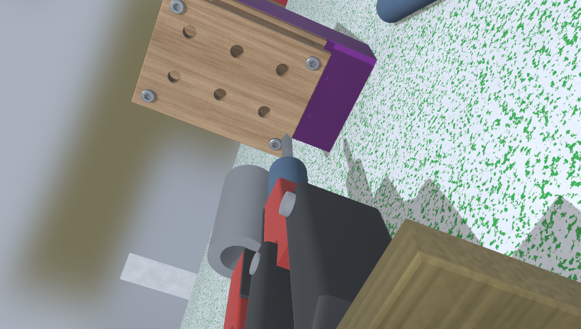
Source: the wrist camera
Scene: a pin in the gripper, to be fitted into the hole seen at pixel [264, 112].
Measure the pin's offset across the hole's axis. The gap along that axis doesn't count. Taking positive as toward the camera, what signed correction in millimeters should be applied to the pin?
+3 mm
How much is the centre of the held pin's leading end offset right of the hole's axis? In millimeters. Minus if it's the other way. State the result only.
9
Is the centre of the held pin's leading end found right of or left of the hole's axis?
Right
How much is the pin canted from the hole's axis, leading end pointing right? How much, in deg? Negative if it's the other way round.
0
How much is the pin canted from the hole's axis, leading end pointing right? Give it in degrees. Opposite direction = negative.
0
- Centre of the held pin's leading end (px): (286, 134)
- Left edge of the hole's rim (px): (257, 111)
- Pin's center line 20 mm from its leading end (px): (287, 157)
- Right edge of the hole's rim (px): (270, 112)
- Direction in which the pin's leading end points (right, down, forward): [-0.02, -0.45, 0.89]
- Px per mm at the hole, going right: 2.5
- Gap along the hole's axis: 14 mm
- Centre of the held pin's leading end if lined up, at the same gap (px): (263, 126)
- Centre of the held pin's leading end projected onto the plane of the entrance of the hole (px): (286, 119)
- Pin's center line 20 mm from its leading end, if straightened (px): (287, 158)
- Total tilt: 1 degree
